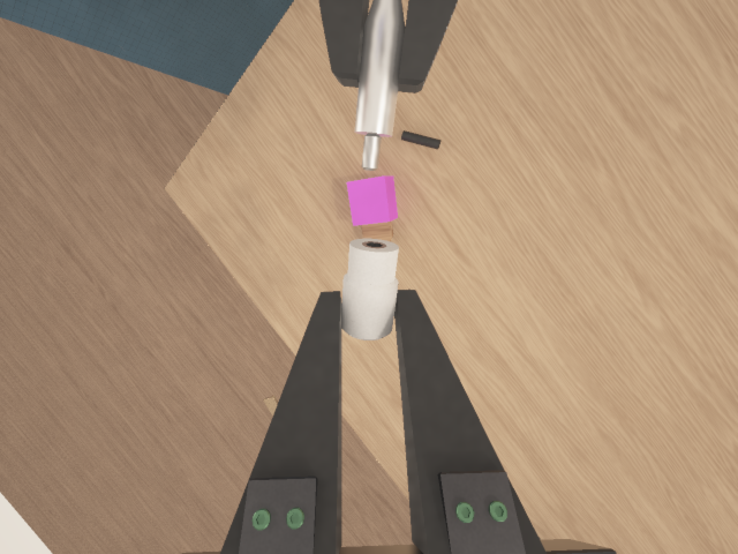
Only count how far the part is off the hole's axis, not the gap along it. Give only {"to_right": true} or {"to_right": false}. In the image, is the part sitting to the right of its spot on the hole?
{"to_right": false}
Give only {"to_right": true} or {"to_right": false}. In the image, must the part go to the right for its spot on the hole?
{"to_right": true}
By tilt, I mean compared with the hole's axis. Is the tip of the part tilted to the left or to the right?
The tip is tilted to the left.
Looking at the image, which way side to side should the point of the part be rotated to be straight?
Right
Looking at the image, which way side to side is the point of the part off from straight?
Left
